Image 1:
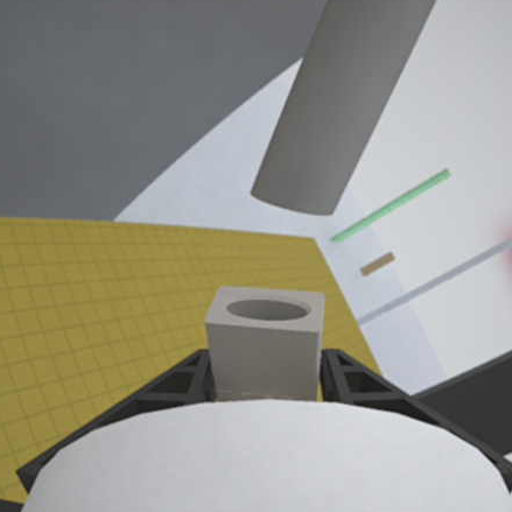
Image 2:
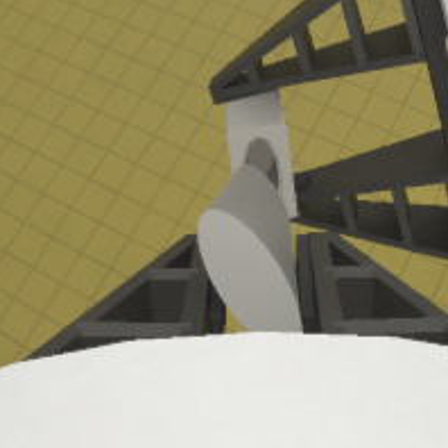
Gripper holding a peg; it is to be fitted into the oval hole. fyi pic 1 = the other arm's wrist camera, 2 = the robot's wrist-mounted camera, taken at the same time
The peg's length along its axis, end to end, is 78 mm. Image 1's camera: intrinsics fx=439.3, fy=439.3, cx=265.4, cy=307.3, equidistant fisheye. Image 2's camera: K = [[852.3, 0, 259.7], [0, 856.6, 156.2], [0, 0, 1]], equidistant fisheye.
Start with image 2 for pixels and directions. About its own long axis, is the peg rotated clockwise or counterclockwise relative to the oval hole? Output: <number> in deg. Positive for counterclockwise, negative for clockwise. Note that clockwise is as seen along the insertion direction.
25

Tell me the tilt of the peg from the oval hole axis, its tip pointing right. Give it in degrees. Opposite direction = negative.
2

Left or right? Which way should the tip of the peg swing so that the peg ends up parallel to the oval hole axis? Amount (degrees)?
Left, 2°

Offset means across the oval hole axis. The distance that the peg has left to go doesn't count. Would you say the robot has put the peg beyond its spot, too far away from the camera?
No

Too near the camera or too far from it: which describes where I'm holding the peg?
Too near the camera.

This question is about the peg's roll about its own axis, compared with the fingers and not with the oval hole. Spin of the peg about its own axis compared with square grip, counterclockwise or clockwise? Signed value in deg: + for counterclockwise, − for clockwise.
31

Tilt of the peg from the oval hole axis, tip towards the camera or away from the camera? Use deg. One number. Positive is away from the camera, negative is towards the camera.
22

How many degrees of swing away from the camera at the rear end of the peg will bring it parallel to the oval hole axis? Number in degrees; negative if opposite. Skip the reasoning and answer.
22

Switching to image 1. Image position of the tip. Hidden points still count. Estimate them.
(293, 202)

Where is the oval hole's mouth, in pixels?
(266, 307)

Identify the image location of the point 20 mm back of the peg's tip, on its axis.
(341, 93)

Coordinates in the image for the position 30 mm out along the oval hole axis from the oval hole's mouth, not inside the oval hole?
(260, 156)

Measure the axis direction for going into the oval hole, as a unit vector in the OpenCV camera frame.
[0.03, 0.80, 0.60]

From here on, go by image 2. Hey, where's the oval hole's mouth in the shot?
(262, 175)

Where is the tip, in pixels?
(263, 200)

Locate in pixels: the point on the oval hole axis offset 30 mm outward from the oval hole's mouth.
(271, 246)

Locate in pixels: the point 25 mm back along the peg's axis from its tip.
(261, 216)

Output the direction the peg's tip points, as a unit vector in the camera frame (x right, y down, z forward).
[0.02, -0.05, 1.00]

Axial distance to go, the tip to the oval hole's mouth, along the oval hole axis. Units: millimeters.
21.9 mm

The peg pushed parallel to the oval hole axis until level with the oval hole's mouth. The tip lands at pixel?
(257, 152)

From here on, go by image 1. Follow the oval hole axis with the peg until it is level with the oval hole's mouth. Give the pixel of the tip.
(293, 308)

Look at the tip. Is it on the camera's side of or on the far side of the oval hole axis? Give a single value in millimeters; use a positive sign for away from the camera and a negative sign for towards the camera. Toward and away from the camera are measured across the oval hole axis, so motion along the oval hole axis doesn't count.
-0.5

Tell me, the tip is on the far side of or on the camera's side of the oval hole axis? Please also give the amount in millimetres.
Camera's side, 0.5 mm
